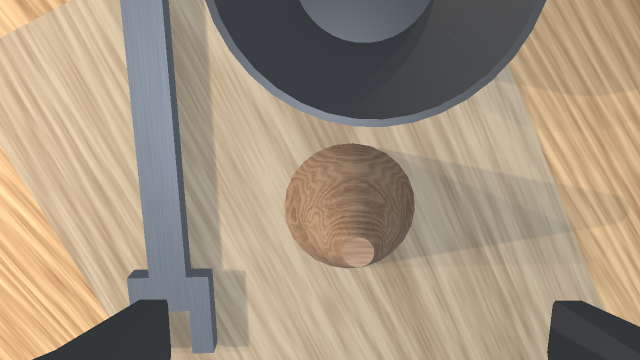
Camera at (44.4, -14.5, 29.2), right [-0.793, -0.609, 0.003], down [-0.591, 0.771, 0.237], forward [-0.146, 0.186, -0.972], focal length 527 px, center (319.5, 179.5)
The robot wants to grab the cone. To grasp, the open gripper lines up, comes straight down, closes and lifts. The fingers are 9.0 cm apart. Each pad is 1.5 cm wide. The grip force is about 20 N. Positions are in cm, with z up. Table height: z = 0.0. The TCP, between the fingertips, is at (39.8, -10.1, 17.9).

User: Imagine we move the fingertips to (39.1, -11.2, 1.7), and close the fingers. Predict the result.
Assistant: It slips out as the fingers close.
